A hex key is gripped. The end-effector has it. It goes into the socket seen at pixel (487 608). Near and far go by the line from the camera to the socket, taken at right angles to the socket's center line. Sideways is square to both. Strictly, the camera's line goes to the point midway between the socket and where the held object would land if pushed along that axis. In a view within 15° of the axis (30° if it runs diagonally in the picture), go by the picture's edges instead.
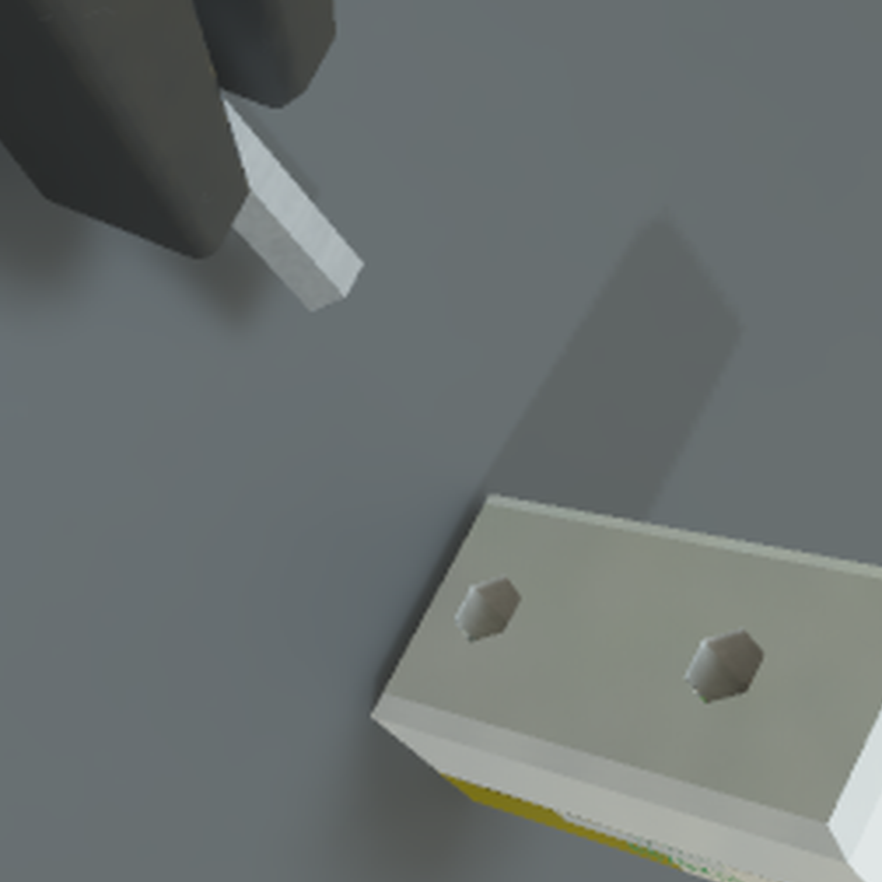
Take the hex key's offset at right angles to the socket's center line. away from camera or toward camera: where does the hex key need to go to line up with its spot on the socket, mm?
toward camera, 5.4 mm
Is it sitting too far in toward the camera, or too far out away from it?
Too far out away from it
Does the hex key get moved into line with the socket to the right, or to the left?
left
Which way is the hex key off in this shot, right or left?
It's off to the right.
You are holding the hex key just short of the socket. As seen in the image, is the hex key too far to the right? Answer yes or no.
Yes
